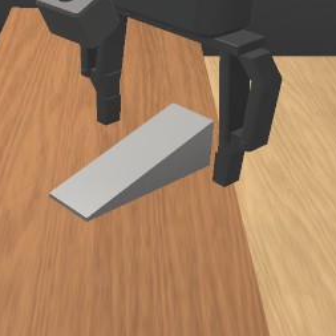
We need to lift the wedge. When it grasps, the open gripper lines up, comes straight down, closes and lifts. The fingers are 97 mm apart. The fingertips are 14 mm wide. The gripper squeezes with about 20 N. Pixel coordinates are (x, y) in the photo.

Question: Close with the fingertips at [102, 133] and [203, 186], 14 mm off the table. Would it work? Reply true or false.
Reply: true
